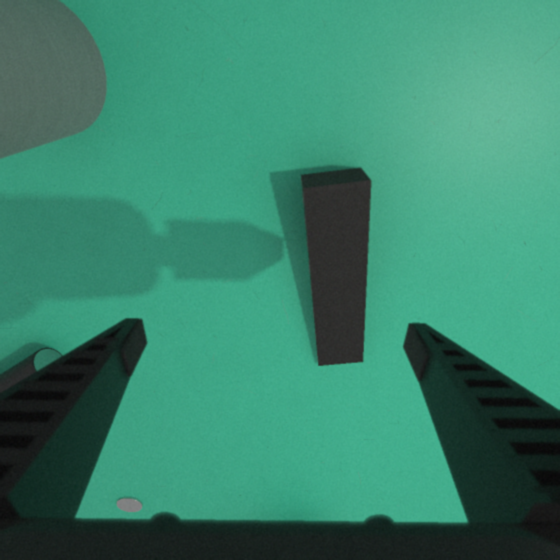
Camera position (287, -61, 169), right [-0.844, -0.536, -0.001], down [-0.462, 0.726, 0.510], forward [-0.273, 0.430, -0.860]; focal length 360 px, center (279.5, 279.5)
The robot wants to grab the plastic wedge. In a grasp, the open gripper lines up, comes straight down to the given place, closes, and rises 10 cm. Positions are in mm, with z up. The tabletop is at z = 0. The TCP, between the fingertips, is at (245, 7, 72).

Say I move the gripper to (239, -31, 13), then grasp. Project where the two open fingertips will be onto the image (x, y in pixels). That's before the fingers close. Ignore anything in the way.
(233, 196) and (435, 200)

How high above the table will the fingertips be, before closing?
13 mm

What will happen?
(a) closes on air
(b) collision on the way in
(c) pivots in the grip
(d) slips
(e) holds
e

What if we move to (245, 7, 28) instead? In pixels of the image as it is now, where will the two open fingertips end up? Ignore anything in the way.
(176, 269) and (376, 272)

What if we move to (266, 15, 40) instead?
(116, 274) and (332, 278)

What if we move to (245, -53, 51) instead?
(235, 166) and (513, 172)

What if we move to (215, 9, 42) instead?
(231, 320) and (434, 324)
